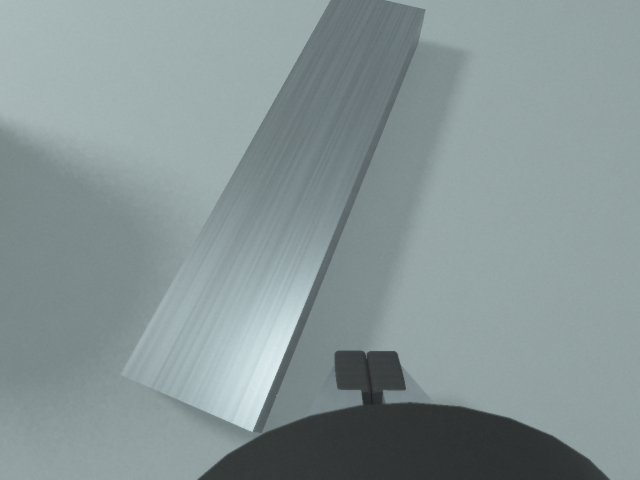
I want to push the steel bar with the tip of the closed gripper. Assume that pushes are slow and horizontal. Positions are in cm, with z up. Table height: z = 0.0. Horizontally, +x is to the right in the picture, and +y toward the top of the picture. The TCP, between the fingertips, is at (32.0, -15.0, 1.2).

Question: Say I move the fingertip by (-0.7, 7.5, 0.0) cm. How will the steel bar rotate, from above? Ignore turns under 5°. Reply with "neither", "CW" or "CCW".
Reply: neither
